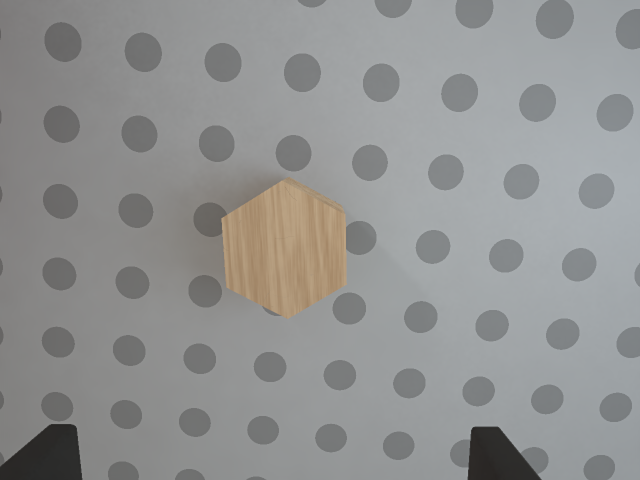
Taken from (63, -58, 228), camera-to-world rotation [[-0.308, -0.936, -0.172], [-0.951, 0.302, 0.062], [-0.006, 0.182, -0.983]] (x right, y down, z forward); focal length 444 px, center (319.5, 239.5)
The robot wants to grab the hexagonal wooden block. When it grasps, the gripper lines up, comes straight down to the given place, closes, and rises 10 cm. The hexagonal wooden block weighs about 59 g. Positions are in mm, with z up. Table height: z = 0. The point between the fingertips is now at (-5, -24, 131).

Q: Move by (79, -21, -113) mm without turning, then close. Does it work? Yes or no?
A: No

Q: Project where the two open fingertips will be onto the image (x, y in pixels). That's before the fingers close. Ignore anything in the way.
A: (183, 143) and (390, 144)

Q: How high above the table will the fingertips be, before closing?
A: 18 mm

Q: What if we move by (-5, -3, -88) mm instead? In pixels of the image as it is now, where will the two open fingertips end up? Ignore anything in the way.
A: (196, 339) and (413, 339)

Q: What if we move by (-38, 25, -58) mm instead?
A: (140, 462) and (383, 464)

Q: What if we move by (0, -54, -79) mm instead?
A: (301, 300) and (533, 301)

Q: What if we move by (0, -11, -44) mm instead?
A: (177, 369) and (457, 371)

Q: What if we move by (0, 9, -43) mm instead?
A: (124, 386) and (403, 388)
